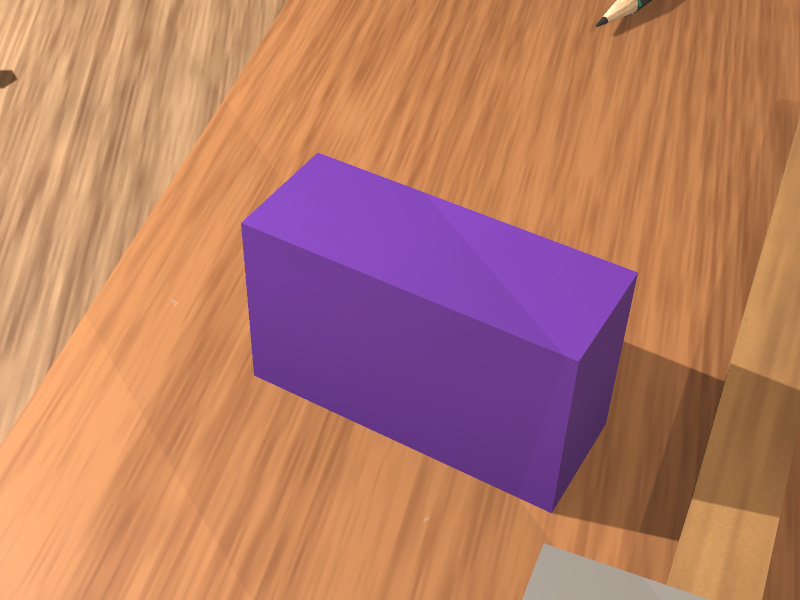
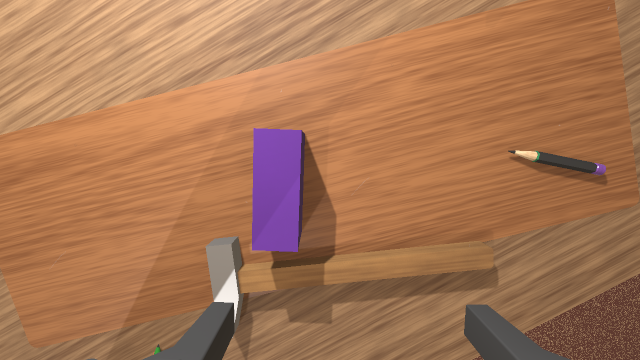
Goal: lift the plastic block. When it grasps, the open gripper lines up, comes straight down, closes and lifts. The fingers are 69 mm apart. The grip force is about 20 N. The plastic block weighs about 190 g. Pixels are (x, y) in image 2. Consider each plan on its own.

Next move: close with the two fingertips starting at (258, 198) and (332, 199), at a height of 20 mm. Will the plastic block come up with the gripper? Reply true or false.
true

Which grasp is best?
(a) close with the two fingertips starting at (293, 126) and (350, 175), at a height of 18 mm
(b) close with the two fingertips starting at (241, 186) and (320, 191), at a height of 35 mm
(b)

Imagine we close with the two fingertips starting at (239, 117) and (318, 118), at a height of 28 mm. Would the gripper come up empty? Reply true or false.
true
